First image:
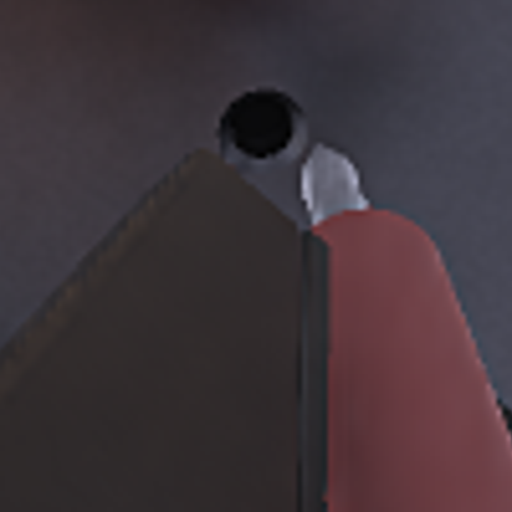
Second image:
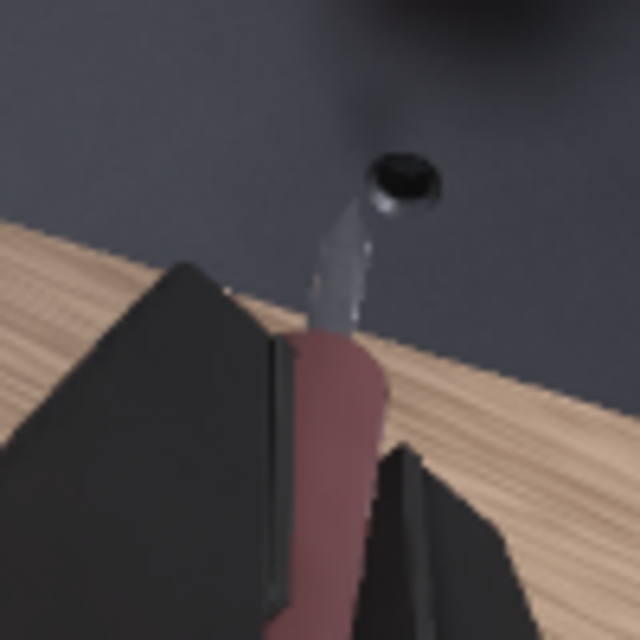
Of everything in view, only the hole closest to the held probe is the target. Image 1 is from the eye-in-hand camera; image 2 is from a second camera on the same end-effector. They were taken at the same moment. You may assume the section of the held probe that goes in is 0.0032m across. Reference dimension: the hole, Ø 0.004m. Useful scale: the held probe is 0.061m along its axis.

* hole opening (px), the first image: (263, 132)
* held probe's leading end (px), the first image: (318, 148)
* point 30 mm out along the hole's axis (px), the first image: (321, 346)
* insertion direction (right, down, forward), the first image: [-0.13, -0.25, 0.96]
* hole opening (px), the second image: (403, 184)
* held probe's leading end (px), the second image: (354, 204)
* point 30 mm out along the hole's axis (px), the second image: (351, 475)
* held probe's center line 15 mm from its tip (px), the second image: (326, 339)
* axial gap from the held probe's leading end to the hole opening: 2.9 mm
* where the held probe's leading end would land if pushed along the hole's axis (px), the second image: (359, 180)
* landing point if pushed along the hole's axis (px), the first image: (313, 130)

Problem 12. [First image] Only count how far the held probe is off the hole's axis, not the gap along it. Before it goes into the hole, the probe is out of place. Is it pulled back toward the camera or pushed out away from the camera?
Pushed out

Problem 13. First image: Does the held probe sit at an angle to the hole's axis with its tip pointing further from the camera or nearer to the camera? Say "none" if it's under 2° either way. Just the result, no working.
none
